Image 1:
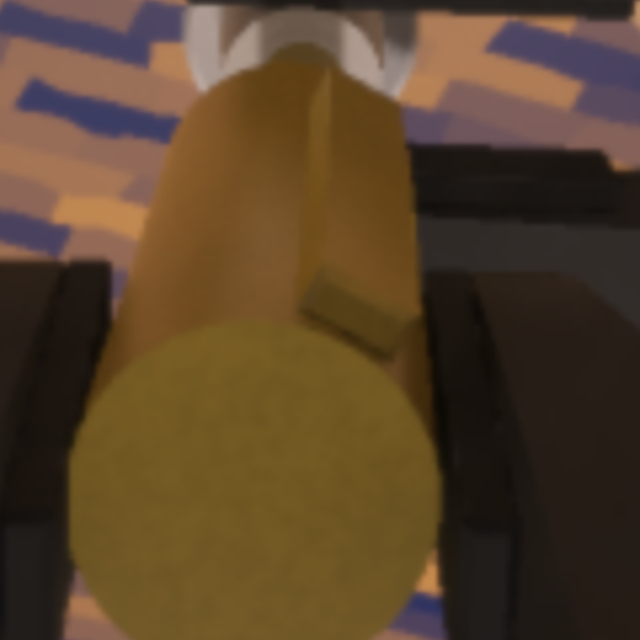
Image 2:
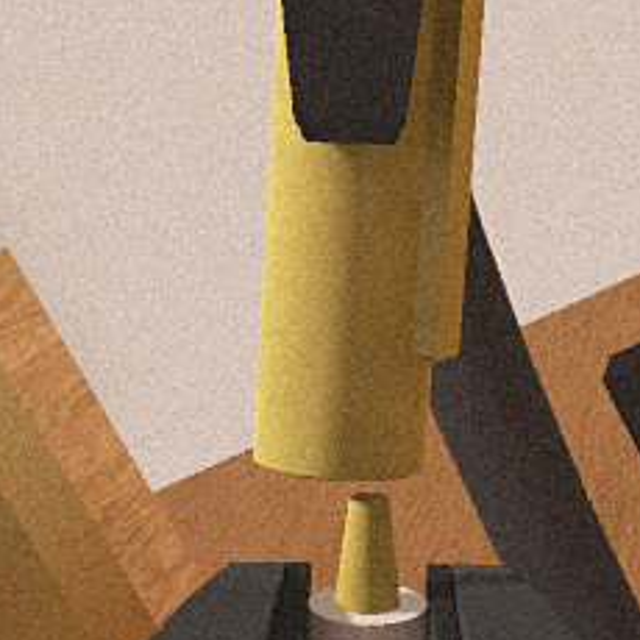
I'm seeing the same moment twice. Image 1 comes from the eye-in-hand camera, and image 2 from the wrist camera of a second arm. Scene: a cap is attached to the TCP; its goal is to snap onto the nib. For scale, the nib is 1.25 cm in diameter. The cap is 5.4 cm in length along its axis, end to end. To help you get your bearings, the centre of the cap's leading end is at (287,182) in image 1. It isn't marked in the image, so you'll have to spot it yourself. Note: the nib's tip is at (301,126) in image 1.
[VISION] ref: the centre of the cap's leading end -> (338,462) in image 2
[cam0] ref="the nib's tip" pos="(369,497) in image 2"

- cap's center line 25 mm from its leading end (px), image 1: (274,298)
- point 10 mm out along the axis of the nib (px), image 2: (371,391)
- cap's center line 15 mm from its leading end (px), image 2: (349,302)
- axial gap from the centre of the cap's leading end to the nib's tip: 0.3 cm
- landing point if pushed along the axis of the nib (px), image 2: (338,494)
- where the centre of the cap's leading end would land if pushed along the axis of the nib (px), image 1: (287,168)
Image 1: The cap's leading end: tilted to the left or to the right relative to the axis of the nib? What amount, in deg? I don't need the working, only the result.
1° right
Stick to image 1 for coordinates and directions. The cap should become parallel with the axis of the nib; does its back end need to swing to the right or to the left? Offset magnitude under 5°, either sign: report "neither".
neither
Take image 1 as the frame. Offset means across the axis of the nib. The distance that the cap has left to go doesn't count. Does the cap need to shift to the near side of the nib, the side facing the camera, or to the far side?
near
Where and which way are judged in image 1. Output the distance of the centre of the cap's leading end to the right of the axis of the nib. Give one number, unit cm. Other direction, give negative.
-0.1
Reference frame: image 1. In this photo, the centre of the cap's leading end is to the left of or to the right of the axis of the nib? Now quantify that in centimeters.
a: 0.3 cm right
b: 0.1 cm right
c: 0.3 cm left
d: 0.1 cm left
d
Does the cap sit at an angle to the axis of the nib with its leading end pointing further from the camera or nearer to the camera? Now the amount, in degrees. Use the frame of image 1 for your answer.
3° further
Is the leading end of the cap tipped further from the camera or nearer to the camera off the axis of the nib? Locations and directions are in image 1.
further
